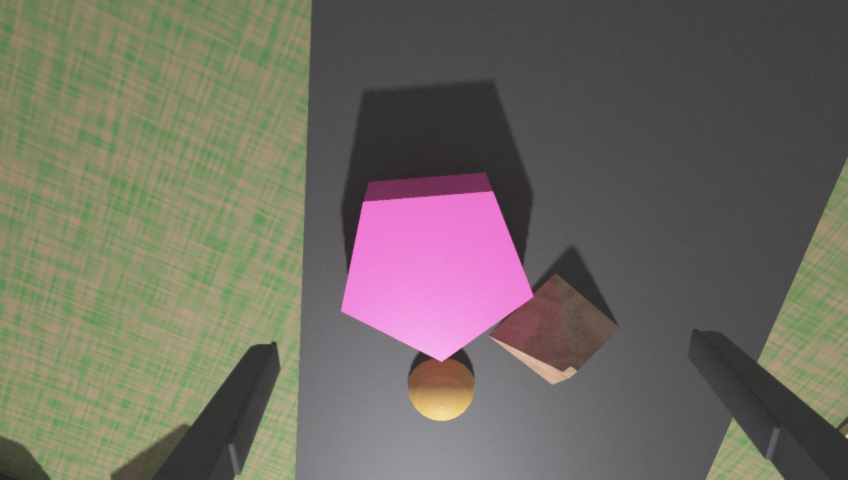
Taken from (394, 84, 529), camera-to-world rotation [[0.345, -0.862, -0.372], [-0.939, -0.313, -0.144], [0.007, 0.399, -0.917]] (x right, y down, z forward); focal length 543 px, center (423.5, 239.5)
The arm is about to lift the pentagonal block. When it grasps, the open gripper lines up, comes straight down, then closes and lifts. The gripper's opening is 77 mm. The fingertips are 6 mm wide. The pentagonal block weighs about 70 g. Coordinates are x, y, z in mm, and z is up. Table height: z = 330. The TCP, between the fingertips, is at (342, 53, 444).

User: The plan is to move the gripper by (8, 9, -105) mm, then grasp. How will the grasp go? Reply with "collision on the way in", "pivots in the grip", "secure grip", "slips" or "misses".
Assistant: misses
